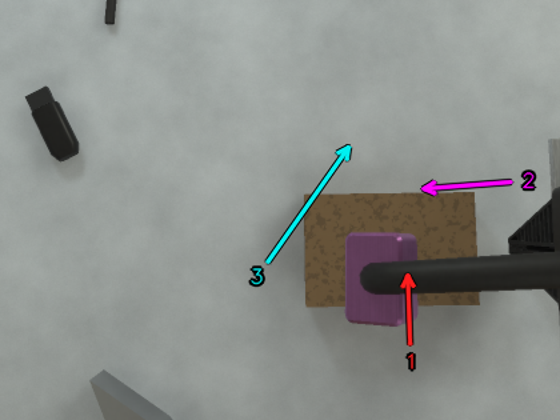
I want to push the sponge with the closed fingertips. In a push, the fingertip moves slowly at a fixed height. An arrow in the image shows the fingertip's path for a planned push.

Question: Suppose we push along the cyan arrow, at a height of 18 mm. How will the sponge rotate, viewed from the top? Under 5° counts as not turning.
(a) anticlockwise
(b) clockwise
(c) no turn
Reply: b
